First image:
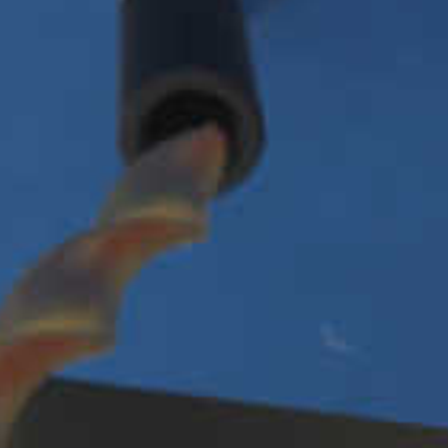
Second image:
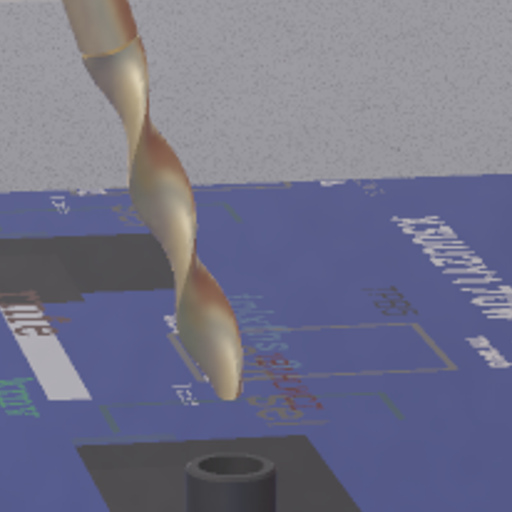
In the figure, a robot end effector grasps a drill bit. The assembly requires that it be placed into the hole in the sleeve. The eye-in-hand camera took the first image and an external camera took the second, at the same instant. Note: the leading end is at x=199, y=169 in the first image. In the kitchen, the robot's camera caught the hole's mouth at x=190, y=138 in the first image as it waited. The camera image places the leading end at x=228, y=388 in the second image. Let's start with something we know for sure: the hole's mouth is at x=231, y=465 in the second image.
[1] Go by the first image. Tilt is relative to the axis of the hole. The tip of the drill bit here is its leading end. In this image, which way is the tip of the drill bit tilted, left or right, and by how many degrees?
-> Right, 20 degrees

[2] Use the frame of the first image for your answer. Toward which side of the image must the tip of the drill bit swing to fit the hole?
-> Left

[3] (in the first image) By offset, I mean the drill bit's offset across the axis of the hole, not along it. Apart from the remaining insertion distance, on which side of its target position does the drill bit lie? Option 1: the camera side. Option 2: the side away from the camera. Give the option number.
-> 1

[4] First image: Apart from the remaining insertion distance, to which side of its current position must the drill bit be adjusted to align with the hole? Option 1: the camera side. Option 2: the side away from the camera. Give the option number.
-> 2
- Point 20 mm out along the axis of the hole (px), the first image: x=201, y=264
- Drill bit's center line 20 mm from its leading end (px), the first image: x=86, y=290
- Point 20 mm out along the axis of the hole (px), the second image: x=232, y=285
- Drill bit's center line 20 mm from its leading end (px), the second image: x=171, y=224
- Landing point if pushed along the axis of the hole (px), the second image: x=227, y=462
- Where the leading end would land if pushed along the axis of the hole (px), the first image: x=194, y=122
